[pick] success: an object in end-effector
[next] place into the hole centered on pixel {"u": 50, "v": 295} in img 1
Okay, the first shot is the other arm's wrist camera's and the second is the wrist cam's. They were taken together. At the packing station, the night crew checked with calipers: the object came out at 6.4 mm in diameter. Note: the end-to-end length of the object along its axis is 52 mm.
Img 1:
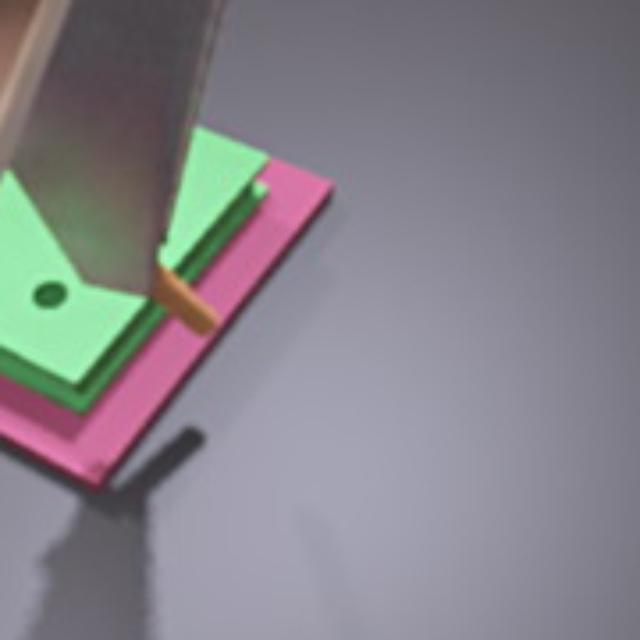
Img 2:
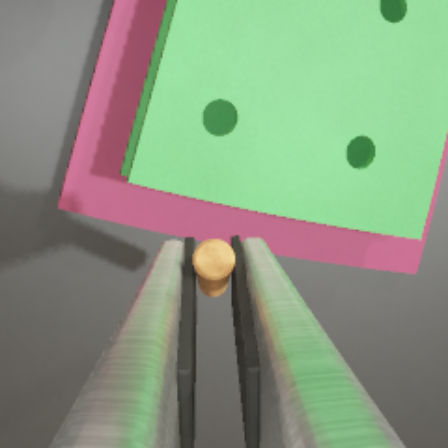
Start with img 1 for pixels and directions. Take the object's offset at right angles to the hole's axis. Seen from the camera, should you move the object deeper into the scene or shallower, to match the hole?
Deeper
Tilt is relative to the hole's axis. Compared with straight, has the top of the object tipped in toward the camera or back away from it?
It has tipped 4 degrees in toward the camera.
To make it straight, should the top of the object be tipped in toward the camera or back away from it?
It should be tipped 4 degrees back away from the camera.
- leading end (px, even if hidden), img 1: x=206, y=324
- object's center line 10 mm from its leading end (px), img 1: x=183, y=303
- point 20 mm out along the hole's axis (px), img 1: x=37, y=234
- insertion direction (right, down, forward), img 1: [0.03, 0.50, 0.87]
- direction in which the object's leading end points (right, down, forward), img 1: [0.47, 0.31, 0.82]
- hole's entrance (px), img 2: x=220, y=117
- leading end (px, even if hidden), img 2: x=212, y=283
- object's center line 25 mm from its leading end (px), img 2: x=213, y=274
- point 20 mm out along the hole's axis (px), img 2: x=249, y=124
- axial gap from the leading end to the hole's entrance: 5.6 mm
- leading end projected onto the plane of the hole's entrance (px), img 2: x=205, y=276
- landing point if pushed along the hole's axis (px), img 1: x=207, y=340
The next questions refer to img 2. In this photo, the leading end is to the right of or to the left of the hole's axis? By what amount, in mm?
3.4 mm left
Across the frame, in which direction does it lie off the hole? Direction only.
left
